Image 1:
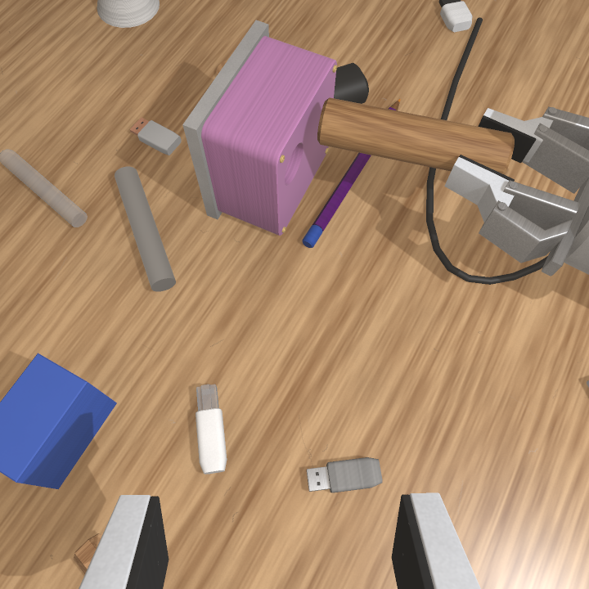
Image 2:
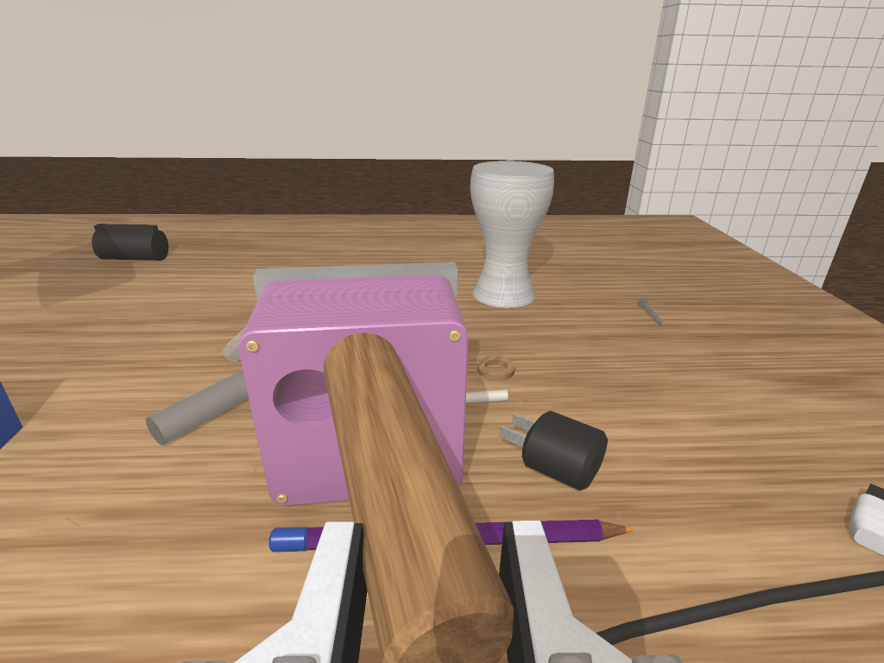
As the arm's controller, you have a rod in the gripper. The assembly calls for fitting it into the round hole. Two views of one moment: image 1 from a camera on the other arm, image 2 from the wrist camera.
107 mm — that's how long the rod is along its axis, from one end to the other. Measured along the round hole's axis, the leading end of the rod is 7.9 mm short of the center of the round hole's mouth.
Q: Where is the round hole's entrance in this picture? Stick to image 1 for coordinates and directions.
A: (294, 164)
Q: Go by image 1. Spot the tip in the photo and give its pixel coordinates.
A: (321, 120)
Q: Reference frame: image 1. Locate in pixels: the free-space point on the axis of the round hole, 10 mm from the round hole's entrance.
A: (309, 170)
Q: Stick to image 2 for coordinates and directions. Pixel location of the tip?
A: (360, 363)
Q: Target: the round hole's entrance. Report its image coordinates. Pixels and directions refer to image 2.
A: (308, 398)
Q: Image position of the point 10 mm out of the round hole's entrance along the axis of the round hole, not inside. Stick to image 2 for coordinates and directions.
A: (305, 414)
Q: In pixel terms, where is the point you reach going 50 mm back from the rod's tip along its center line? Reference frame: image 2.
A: (389, 452)
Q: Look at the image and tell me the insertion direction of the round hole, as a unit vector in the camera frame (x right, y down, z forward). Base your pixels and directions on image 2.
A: [-0.13, -0.47, 0.87]
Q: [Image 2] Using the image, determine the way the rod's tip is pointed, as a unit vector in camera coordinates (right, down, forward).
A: [-0.31, -0.45, 0.84]
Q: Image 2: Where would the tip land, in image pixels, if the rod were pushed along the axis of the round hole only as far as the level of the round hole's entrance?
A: (360, 352)
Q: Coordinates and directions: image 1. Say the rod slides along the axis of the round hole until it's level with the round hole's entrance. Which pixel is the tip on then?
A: (309, 116)
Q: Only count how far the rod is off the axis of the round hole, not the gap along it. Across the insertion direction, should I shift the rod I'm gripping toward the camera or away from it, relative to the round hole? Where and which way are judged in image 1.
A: I should shift it away from the camera.
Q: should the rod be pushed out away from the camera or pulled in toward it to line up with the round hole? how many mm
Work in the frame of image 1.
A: pushed out away from the camera, 2.7 mm
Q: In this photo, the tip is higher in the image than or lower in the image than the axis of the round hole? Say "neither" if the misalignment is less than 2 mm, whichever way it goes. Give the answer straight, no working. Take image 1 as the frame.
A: Higher
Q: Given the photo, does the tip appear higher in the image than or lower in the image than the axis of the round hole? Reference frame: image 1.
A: Higher
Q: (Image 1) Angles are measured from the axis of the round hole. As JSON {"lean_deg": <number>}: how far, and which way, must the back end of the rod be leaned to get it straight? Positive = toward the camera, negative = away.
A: {"lean_deg": 6}
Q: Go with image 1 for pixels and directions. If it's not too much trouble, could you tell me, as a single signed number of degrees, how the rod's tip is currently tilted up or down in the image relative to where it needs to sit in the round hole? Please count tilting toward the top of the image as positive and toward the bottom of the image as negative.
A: -9°
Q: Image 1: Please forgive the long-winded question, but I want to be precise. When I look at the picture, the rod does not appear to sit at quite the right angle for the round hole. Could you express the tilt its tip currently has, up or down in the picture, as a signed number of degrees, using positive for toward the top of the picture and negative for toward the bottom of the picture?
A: -9°
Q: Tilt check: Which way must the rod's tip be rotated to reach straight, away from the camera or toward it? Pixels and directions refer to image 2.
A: The tip must be rotated 2° toward the camera.
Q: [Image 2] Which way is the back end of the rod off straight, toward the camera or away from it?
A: Toward the camera, by 2°.
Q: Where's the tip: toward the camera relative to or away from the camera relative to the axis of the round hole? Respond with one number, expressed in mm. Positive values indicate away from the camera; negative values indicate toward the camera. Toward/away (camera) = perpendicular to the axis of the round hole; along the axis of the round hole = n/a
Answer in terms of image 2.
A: -23.4
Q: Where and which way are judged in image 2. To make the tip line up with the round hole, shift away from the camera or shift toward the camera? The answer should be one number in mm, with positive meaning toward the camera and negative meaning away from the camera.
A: -23.4
